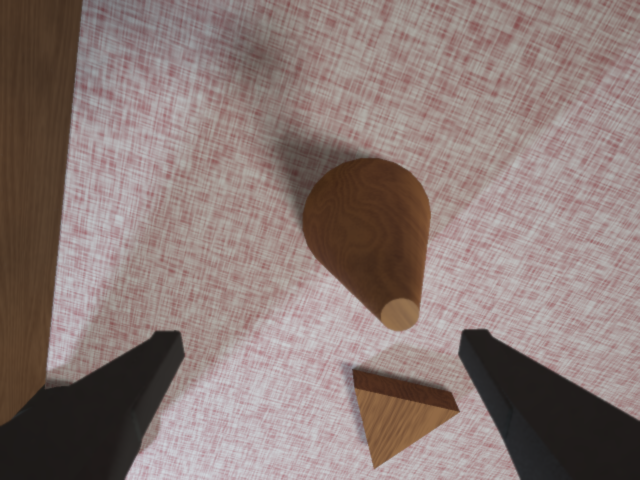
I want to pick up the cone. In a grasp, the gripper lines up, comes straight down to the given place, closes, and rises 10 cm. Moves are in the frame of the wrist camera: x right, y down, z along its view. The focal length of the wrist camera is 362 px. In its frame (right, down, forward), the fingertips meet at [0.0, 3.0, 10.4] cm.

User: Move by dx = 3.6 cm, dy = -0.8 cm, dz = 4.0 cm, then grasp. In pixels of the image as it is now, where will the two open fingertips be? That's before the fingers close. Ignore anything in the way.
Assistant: [311, 293] and [510, 292]

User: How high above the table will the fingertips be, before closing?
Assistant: 7.9 cm

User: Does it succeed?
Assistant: Yes
